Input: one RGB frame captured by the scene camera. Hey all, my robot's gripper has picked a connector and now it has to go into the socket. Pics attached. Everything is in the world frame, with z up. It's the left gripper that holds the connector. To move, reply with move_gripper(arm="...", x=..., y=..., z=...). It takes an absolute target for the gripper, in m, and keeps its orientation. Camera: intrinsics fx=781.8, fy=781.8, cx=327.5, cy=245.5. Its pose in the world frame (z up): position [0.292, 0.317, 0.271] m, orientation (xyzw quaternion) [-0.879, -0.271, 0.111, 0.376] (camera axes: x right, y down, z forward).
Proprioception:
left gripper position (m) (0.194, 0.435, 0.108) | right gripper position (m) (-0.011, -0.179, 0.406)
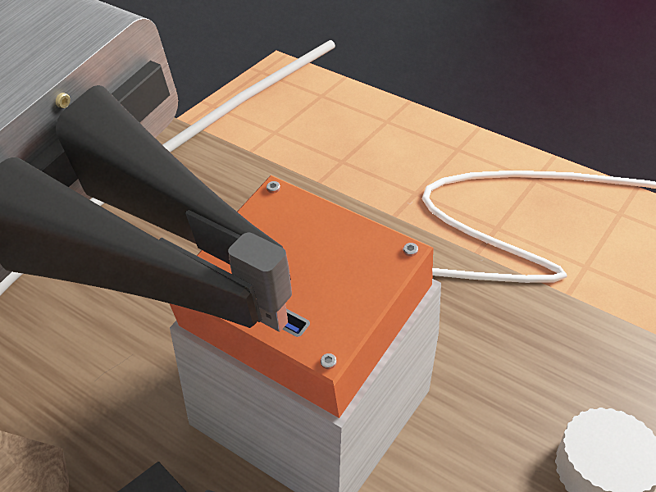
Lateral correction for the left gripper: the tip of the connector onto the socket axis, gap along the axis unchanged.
move_gripper(arm="left", x=0.194, y=0.442, z=0.109)
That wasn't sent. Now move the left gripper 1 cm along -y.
move_gripper(arm="left", x=0.194, y=0.425, z=0.108)
